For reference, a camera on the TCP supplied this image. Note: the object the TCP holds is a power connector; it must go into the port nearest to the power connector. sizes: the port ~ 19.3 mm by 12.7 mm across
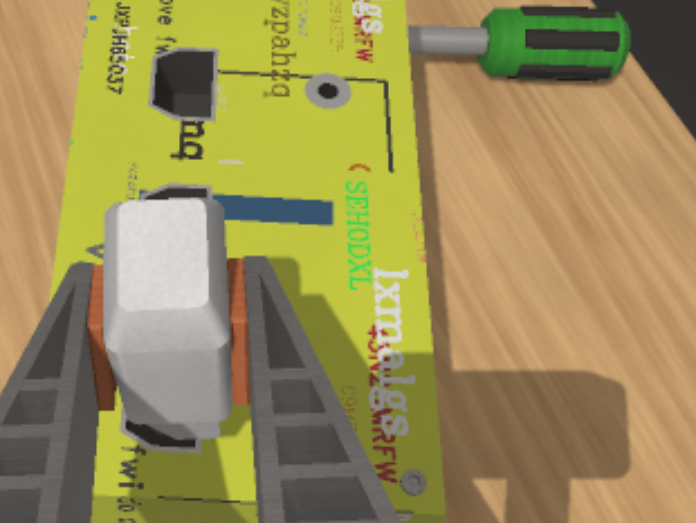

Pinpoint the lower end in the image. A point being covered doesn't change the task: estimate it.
[182, 387]

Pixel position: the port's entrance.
[163, 397]

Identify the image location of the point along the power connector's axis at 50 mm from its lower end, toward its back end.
[162, 254]

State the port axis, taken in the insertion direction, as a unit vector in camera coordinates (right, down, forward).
[-0.03, 0.53, 0.85]

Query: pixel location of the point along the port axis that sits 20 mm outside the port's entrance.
[164, 345]

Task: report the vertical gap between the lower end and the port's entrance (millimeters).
11 mm

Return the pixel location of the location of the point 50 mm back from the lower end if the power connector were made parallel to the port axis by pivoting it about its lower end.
[193, 220]

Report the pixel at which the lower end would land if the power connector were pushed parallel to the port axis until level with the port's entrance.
[180, 415]

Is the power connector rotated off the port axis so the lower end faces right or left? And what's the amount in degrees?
right, 4.4°

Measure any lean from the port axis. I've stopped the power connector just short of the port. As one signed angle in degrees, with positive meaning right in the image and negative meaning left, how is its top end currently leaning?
-4.4°

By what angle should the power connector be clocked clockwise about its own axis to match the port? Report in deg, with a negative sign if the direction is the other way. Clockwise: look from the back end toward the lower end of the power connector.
4.3

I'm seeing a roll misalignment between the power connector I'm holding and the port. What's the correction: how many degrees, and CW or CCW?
4.3° CW

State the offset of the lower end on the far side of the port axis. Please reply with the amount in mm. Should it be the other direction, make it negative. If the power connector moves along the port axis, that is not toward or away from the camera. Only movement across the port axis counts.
-3

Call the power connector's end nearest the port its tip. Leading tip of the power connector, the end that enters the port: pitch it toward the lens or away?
Toward the lens

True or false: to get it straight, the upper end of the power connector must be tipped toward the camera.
False
